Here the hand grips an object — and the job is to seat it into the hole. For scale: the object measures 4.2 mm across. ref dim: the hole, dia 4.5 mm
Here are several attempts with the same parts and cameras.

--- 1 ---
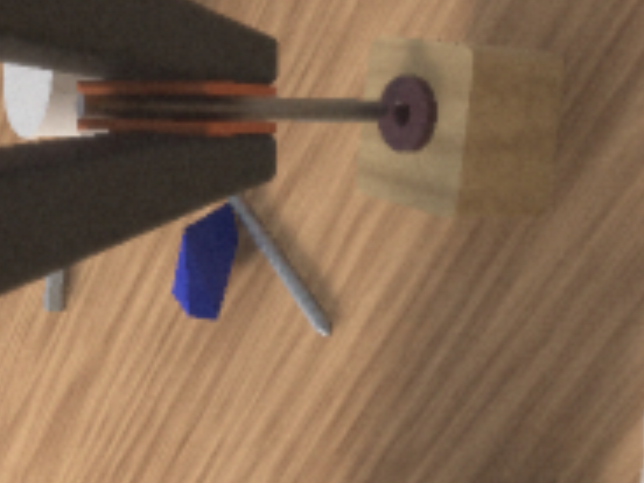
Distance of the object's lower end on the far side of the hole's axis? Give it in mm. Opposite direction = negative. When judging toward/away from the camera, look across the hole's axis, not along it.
4
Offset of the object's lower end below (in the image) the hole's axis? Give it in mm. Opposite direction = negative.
0
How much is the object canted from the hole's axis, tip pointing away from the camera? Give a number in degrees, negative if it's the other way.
-6
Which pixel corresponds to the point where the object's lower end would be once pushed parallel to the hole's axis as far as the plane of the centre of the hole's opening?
(388, 111)

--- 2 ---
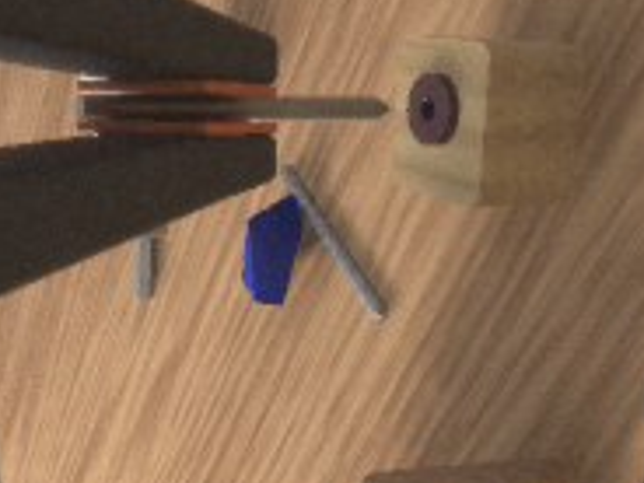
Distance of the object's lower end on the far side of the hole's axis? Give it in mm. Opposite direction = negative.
-4
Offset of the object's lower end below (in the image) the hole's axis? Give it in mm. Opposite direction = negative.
0
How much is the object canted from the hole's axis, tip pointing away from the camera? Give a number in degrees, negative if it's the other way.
0
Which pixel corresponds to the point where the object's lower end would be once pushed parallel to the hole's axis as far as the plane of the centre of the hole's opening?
(438, 108)

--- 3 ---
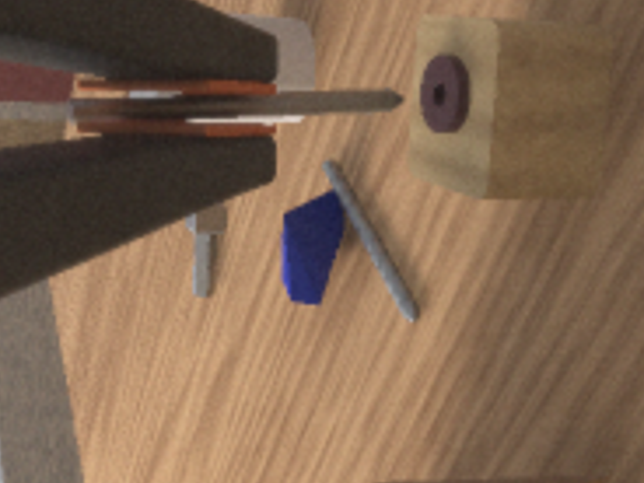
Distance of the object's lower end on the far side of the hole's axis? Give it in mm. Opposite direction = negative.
4
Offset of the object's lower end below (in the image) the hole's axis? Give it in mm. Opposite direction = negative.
1
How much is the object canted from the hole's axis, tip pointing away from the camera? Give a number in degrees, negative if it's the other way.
-5
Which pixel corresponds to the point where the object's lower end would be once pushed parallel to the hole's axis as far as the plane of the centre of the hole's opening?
(428, 100)

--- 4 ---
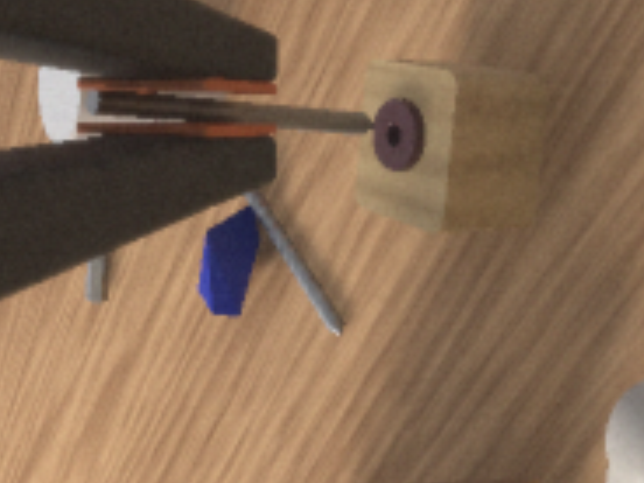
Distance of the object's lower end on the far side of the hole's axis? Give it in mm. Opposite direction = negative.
-3
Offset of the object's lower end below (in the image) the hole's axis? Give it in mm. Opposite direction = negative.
-2
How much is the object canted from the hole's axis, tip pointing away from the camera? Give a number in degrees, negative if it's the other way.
6
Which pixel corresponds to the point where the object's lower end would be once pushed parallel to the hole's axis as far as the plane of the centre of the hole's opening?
(402, 125)
